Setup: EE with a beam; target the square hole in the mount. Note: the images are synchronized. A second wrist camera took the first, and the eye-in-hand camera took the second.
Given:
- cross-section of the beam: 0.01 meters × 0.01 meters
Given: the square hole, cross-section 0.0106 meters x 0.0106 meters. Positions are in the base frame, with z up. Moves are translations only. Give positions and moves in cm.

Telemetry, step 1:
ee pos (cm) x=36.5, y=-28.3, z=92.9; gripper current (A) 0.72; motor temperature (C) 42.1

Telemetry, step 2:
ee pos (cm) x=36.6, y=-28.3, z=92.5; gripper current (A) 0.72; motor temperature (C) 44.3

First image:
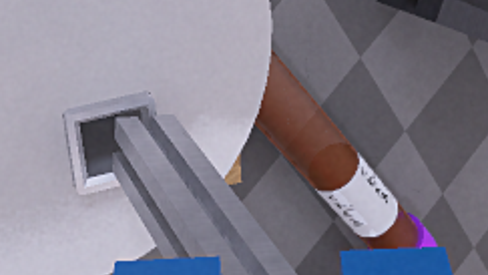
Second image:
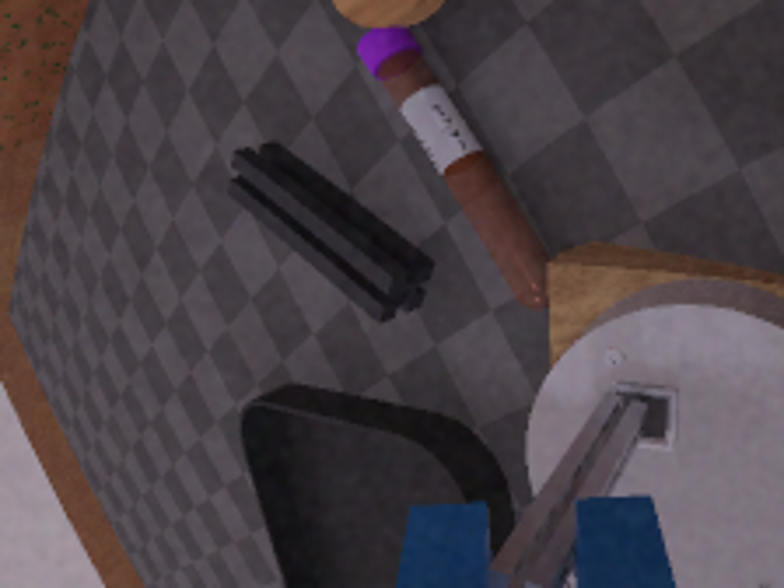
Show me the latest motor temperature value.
44.3 C
